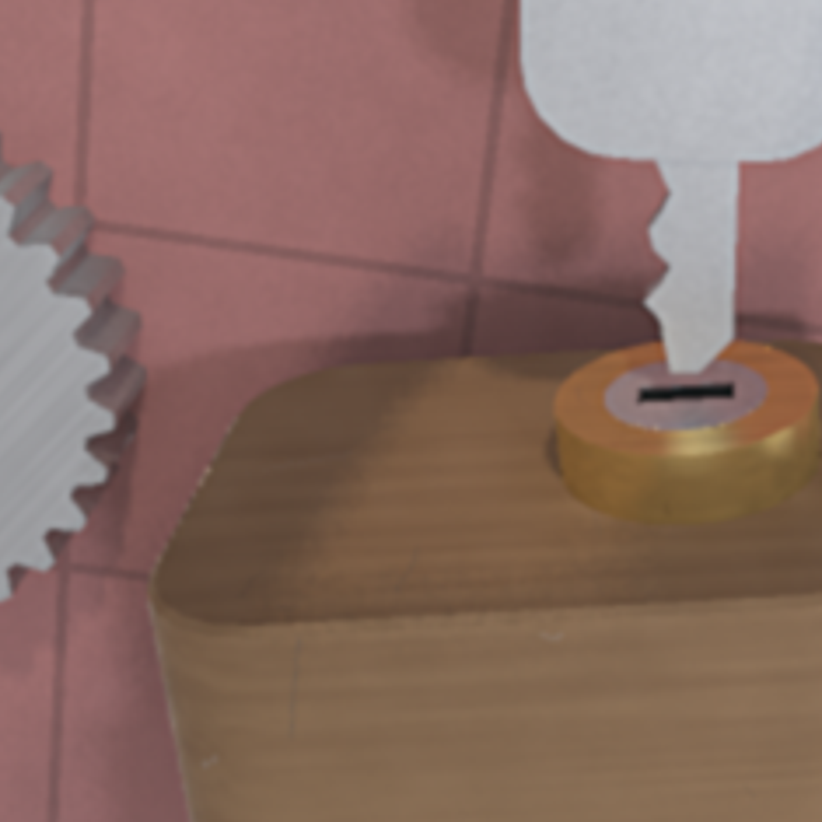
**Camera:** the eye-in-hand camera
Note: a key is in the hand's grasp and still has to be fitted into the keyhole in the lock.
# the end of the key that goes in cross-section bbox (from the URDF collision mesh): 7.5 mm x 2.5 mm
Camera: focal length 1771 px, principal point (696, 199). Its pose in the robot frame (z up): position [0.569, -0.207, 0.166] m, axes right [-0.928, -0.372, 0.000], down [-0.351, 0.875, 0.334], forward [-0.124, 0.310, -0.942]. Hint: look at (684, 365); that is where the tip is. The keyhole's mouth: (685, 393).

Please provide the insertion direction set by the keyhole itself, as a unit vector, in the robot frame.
[-0.43, 0.90, 0.00]

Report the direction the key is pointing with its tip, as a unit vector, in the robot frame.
[-0.35, 0.94, 0.00]

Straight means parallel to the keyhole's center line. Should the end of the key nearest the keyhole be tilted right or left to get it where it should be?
right

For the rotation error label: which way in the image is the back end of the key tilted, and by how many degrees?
Right, 5.1°

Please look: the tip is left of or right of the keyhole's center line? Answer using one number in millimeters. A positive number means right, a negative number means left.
0

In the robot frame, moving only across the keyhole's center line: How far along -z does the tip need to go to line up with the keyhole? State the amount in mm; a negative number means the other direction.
0
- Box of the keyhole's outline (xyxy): [637, 382, 734, 403]
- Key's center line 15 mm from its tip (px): (689, 194)
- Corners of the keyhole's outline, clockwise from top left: (638, 388), (733, 382), (734, 398), (637, 403)
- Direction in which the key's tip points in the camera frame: [-0.03, 0.94, 0.33]
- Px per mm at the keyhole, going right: 12.1
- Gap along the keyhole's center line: 2 mm
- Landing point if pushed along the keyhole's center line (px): (686, 393)
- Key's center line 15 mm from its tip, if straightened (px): (672, 194)
